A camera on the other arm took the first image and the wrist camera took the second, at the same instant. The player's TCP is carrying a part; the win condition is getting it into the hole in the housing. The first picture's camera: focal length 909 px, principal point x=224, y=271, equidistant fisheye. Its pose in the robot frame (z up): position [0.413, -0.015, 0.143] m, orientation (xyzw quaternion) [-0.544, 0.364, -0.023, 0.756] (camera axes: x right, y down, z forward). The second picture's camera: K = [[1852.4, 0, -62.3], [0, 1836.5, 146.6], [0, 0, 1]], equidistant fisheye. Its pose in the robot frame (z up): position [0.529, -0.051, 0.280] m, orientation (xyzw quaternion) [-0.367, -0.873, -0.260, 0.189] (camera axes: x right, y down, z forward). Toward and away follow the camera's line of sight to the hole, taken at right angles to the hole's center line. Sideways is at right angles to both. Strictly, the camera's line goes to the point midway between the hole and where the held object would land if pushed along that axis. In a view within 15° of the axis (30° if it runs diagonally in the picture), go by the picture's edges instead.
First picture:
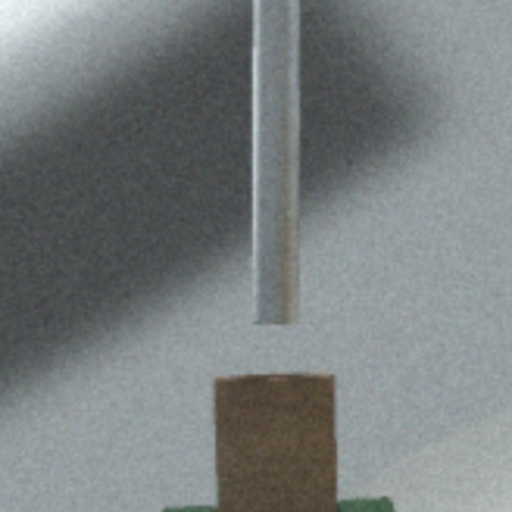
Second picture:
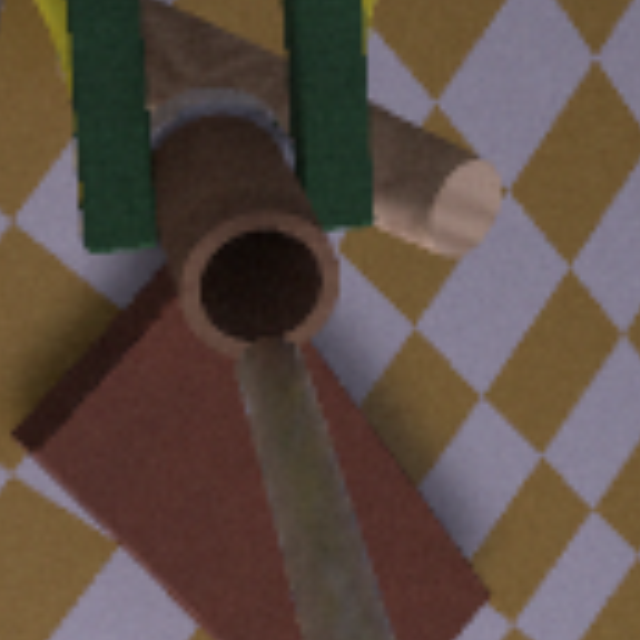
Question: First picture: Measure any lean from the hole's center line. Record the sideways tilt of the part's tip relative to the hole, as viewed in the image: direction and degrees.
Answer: Left, 2.3°
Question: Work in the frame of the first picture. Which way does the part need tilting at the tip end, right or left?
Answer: Right
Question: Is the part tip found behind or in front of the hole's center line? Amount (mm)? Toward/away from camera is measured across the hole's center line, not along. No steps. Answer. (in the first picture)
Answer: behind, 5.9 mm
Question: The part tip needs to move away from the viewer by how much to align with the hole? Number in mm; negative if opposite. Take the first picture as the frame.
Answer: -5.9
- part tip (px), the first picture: x=275, y=324
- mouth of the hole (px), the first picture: x=274, y=376
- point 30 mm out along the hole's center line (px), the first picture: x=267, y=173
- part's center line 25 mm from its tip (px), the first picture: x=276, y=163
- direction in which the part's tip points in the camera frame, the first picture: [-0.01, 1.00, -0.07]
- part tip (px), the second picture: x=270, y=367
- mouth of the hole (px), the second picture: x=260, y=286
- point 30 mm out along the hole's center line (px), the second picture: x=315, y=419
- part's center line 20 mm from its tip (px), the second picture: x=298, y=462
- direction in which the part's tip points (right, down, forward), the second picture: [0.02, -0.36, 0.93]
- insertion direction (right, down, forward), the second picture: [-0.02, -0.35, 0.94]
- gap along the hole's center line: 7.7 mm
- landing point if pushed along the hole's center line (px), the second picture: x=257, y=334
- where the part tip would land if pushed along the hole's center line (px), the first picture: x=276, y=374
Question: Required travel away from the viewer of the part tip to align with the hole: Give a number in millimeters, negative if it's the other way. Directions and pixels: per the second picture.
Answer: -5.5
